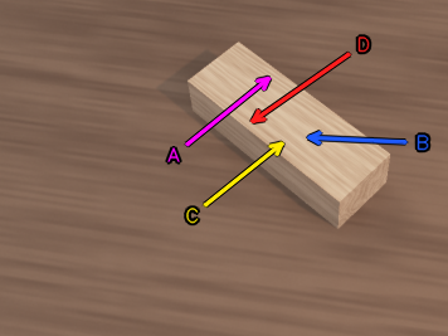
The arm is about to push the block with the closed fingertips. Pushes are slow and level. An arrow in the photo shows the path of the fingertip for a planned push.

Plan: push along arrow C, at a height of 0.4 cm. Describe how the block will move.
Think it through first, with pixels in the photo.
The push goes from (205, 204) to (281, 143).
In the photo, it goes mostly right.
The center of mass is at (286, 131). Projected to the push's height, it's at (286, 140).
The push's line passes through the center of mass.
Pushing right, through the center of mass, slides it with almost no turn.
Answer: It slides along with almost no turn.
